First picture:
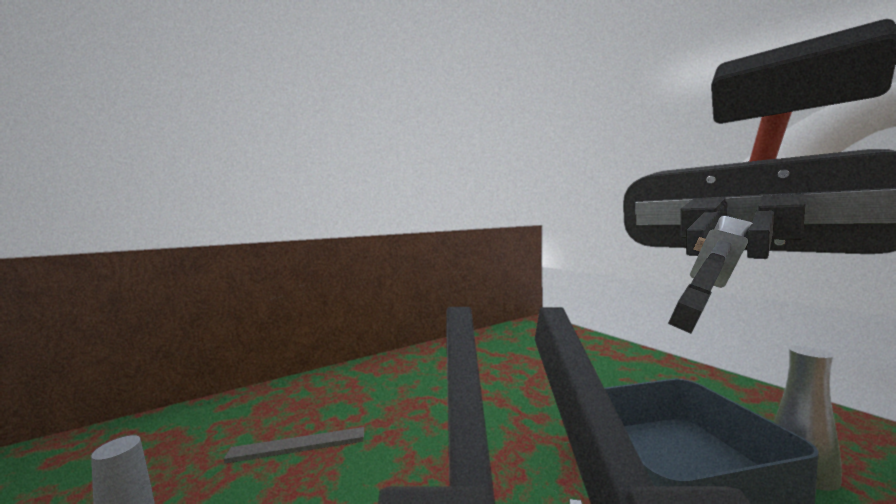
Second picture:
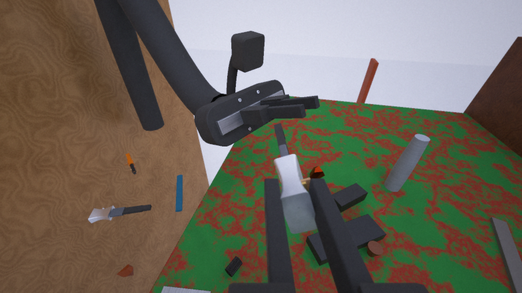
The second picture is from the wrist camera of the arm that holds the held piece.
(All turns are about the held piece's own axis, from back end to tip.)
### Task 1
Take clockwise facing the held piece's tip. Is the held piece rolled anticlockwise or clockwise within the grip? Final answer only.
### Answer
Clockwise
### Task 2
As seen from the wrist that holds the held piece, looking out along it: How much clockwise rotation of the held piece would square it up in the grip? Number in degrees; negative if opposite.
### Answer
19
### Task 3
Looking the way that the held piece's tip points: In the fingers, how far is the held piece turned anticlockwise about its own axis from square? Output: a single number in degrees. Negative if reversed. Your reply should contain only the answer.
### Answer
19
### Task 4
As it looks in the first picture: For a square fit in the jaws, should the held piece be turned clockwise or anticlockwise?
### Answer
Anticlockwise
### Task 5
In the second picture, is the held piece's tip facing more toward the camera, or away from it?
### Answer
Away
